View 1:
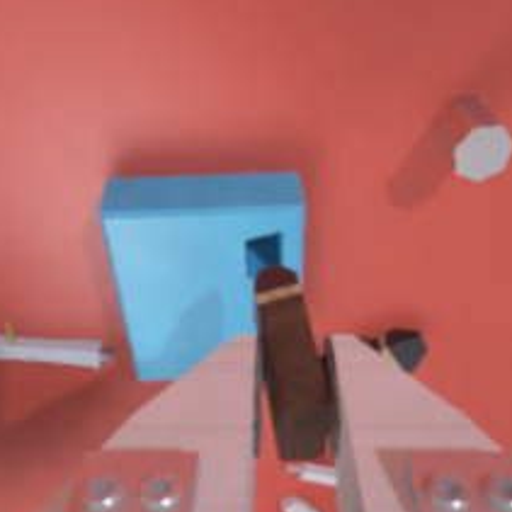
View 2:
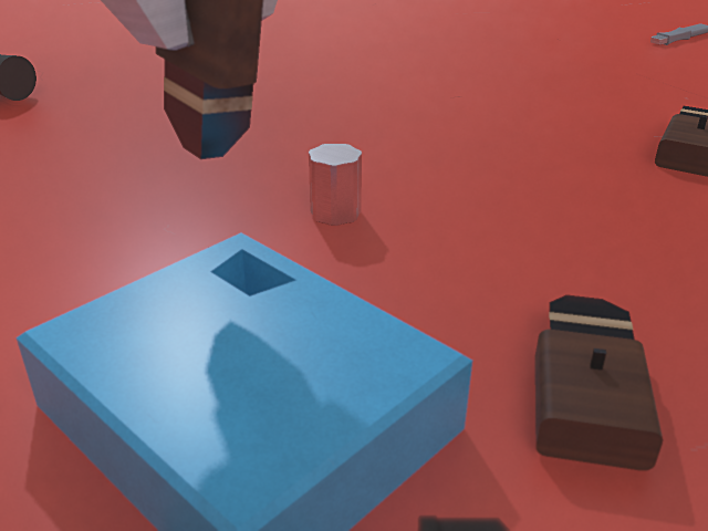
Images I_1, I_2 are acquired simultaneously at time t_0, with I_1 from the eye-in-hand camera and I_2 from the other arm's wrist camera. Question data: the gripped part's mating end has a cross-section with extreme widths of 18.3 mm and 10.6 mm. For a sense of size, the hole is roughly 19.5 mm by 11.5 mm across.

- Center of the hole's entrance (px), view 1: [264, 258]
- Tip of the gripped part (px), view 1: [269, 276]
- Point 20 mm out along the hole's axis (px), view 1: [268, 301]
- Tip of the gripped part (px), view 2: [201, 151]
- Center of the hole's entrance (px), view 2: [249, 273]
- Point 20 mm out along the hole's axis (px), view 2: [242, 195]
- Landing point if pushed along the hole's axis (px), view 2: [213, 252]
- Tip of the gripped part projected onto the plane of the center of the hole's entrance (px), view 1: [263, 221]
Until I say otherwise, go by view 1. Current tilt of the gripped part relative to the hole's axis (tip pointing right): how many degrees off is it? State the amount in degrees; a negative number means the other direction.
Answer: -5
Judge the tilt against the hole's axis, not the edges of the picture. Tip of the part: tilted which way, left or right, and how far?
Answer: 5° to the left
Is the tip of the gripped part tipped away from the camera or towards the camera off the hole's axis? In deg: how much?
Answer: Towards, 7°
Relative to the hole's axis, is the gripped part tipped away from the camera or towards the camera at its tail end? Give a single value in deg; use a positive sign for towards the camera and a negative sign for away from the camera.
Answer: -7
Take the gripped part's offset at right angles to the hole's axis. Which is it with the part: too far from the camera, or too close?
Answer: Too close to the camera, 13.3 mm.
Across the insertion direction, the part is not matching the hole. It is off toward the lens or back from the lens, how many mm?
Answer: Toward the lens, 13.3 mm.
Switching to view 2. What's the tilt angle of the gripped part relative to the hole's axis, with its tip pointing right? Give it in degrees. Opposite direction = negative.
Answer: -8
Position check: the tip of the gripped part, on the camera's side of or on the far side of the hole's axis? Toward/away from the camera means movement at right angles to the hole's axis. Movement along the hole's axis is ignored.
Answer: Far side
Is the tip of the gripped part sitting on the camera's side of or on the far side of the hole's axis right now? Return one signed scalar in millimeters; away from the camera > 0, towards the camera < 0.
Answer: 10.8
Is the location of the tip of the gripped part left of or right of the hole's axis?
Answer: Left
